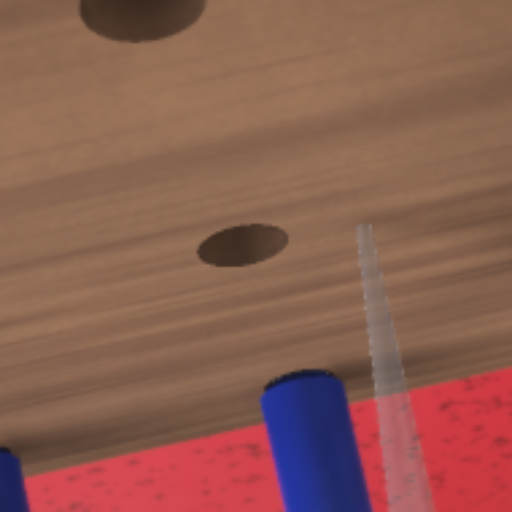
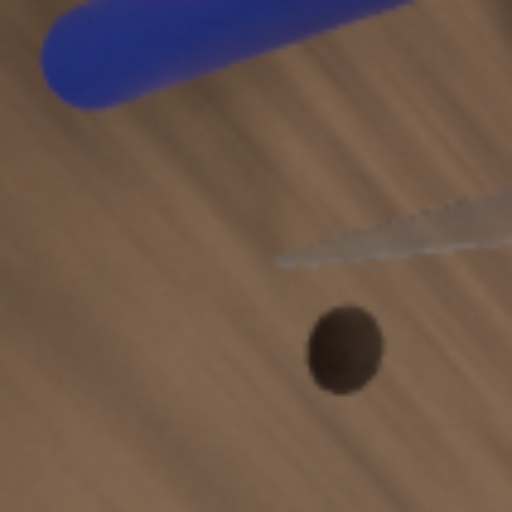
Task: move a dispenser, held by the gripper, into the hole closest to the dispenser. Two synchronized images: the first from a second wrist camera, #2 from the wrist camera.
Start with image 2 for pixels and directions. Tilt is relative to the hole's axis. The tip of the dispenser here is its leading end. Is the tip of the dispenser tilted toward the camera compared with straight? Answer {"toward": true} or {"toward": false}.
{"toward": true}
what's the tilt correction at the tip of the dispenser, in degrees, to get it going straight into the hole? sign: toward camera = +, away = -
-6.0°
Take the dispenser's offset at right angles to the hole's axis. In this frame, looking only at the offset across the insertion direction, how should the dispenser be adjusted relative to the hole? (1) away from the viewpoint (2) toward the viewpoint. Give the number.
1
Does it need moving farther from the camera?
Yes.
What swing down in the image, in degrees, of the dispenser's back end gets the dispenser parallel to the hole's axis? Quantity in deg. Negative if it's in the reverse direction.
+0.4
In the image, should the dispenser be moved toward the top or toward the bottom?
Bottom
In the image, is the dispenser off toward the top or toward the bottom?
Top
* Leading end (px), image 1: (363, 226)
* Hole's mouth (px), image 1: (243, 246)
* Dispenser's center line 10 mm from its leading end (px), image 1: (385, 354)
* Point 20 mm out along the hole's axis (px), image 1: (299, 495)
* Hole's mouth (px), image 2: (345, 349)
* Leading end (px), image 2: (282, 260)
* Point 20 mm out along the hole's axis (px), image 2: (475, 332)
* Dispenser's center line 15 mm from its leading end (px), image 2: (392, 238)
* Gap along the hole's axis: 0 mm
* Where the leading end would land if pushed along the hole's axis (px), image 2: (281, 261)
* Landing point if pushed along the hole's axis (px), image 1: (362, 224)
